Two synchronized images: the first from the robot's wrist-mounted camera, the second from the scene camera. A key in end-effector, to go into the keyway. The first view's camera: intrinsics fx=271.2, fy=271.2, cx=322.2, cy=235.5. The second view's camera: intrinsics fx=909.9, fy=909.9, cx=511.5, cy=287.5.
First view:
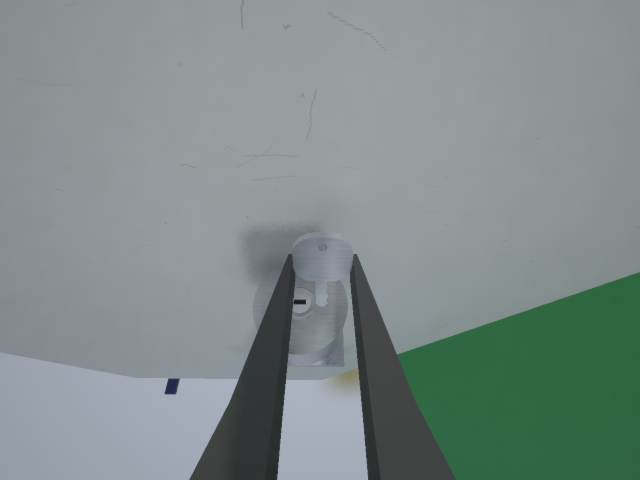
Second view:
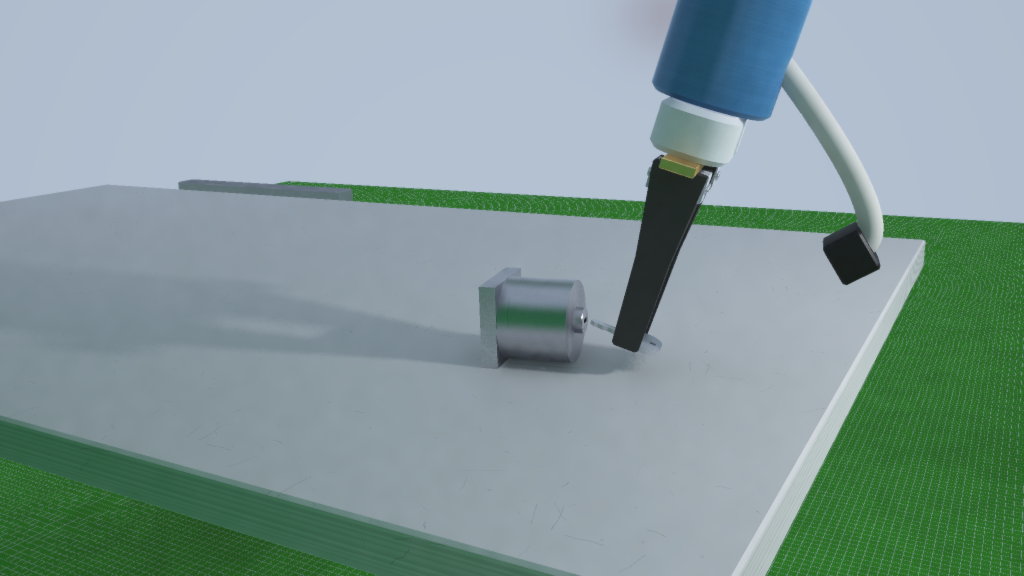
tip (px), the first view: (322, 304)
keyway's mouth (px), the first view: (299, 302)
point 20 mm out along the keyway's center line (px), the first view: (297, 289)
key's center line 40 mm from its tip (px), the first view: (322, 249)
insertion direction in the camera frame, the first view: [0.00, 0.52, 0.85]
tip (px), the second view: (591, 321)
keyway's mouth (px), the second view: (585, 320)
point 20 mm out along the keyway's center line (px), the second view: (614, 322)
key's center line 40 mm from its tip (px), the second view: (647, 344)
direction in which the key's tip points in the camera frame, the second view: [-0.90, -0.37, 0.21]
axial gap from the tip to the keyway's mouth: 7 mm
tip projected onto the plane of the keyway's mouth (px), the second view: (580, 320)
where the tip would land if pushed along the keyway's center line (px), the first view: (322, 308)
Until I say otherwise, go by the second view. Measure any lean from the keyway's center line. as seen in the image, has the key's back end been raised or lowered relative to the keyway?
it's been lowered.
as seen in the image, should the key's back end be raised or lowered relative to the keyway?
it should be raised.
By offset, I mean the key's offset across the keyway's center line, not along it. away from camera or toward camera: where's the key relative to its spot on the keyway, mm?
toward camera, 13 mm
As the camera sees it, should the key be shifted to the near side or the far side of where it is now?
the far side
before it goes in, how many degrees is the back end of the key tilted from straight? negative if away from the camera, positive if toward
-6°
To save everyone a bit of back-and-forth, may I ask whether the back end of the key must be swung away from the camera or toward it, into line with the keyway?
Toward
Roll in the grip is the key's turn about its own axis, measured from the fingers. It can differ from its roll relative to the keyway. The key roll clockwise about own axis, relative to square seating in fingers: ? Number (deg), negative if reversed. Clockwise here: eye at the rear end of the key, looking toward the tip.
0
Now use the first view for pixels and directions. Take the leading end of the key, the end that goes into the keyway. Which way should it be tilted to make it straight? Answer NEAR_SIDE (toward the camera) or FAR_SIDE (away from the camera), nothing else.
FAR_SIDE
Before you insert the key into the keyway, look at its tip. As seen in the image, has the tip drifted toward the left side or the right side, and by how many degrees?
The left side, 3 degrees
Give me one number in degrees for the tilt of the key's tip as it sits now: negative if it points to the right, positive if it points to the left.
+3°
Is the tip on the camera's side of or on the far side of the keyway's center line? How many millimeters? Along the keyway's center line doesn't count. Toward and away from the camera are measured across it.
camera's side, 5 mm
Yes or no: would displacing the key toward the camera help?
No
